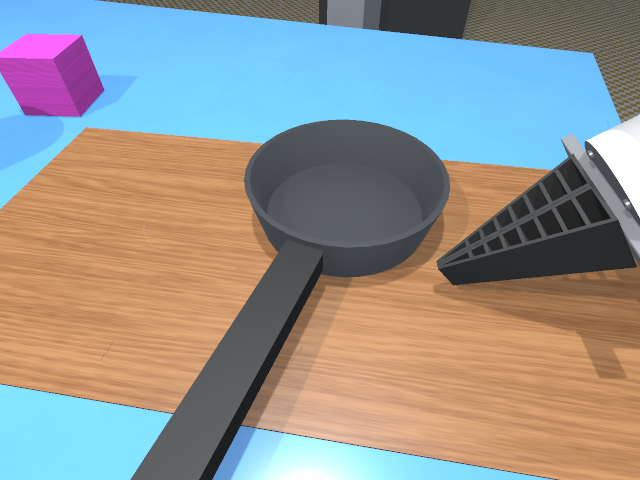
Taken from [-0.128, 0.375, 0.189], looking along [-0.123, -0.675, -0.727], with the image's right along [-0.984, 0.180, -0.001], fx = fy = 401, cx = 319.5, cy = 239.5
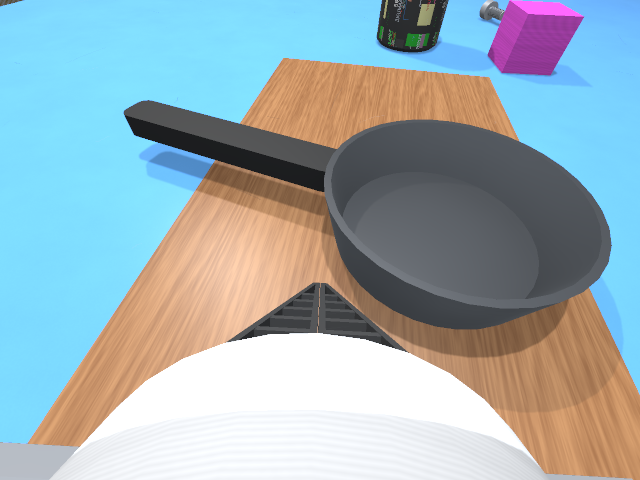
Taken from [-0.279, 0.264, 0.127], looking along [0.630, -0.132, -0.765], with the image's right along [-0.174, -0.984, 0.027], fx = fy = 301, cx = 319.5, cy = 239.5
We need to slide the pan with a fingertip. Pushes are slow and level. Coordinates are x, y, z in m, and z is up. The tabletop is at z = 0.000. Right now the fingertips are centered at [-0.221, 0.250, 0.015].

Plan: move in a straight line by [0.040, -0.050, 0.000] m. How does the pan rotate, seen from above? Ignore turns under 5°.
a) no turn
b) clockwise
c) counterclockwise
a

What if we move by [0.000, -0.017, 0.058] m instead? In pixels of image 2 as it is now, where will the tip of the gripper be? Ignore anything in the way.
[385, 193]
